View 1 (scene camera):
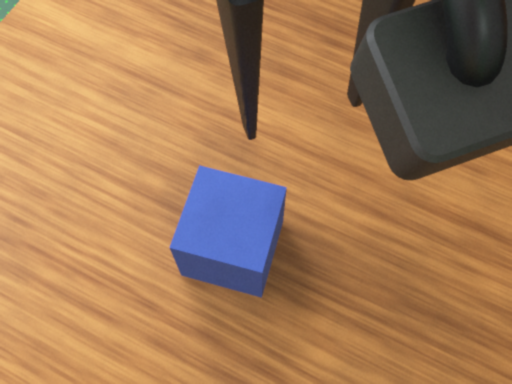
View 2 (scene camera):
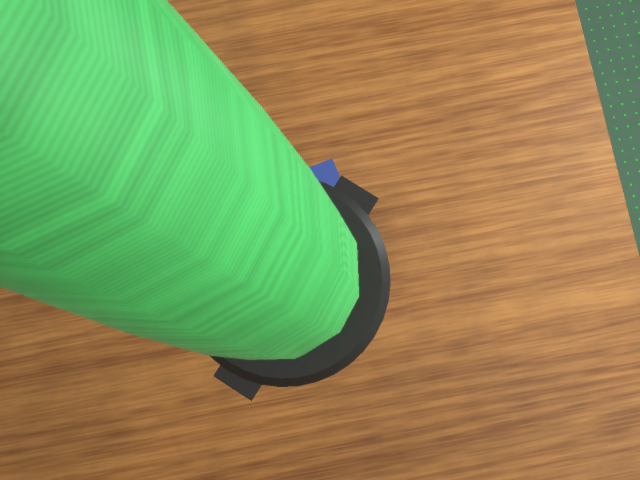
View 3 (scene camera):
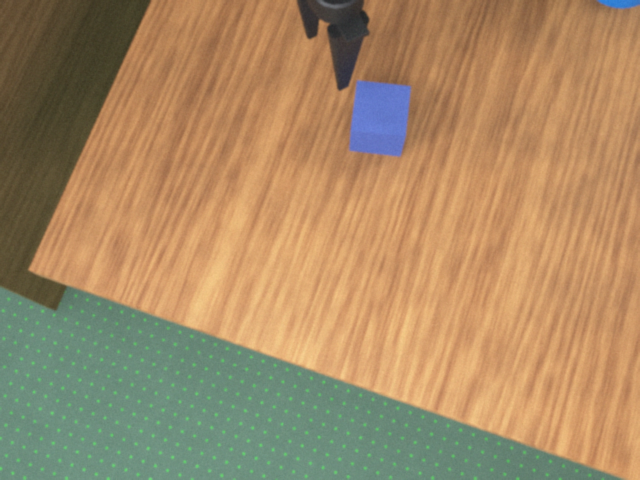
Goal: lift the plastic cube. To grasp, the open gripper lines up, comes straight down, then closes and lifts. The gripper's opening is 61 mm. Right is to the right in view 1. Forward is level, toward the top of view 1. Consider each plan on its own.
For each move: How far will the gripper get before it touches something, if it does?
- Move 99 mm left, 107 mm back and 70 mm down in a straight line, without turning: About 78 mm
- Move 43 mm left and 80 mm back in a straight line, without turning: All the way
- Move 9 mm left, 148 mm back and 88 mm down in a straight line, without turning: About 66 mm
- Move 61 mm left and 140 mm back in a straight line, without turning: All the way
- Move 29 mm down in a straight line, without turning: All the way
